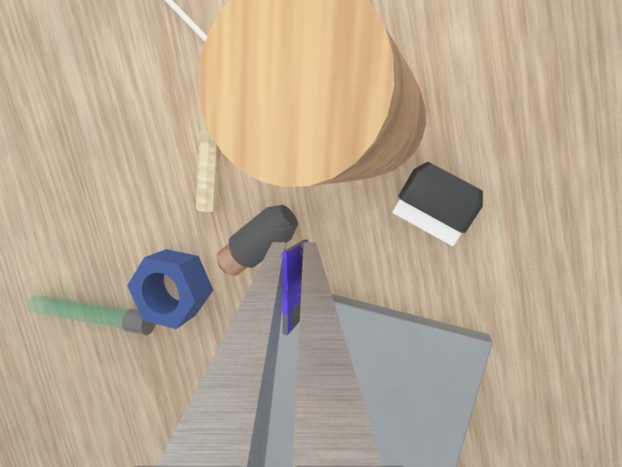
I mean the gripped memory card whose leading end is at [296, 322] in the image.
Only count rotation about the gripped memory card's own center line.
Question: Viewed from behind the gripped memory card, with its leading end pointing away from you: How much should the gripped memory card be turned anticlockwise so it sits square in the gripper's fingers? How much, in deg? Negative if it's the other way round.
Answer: 19

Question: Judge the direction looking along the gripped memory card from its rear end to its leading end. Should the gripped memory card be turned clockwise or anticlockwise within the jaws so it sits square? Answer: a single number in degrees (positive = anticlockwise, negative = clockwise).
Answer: 19

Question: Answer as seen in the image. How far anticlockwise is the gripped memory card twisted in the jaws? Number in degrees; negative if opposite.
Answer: -19
